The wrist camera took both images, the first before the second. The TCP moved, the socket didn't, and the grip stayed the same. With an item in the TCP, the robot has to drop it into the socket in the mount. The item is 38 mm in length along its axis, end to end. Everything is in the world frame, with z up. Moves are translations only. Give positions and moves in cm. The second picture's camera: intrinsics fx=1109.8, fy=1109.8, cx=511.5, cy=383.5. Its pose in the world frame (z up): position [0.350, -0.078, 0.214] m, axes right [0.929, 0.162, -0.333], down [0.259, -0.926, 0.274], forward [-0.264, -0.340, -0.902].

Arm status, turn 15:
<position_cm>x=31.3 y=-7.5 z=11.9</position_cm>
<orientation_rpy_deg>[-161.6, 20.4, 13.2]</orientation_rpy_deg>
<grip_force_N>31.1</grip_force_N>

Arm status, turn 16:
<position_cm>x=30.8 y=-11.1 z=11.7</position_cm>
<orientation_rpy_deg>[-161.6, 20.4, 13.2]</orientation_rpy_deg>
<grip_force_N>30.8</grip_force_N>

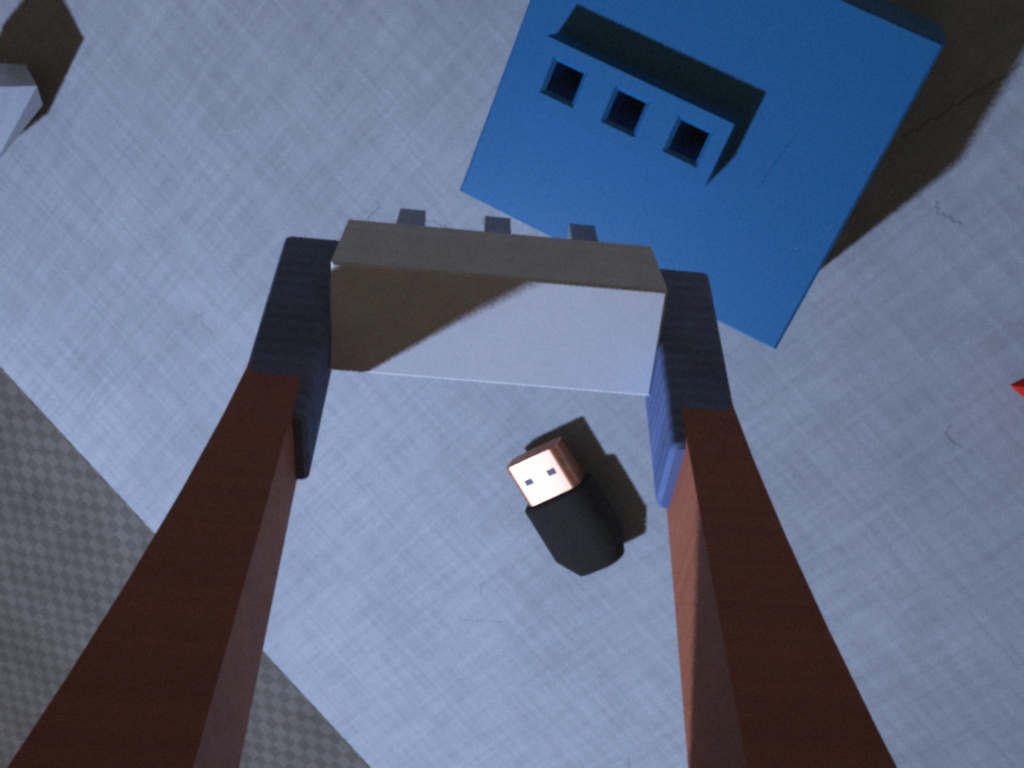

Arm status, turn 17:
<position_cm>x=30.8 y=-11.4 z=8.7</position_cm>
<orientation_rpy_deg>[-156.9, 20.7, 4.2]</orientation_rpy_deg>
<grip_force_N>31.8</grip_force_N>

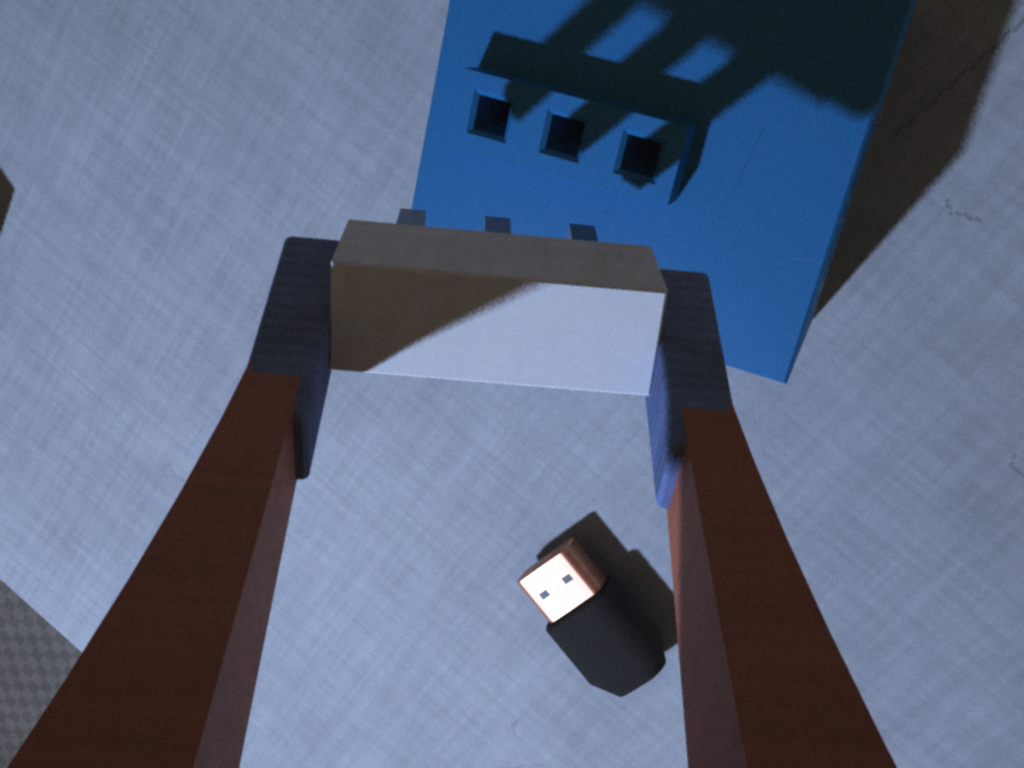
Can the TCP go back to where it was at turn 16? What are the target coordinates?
x=30.8 y=-11.1 z=11.7
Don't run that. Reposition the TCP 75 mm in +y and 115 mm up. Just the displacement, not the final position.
x=0.0 y=7.5 z=11.5
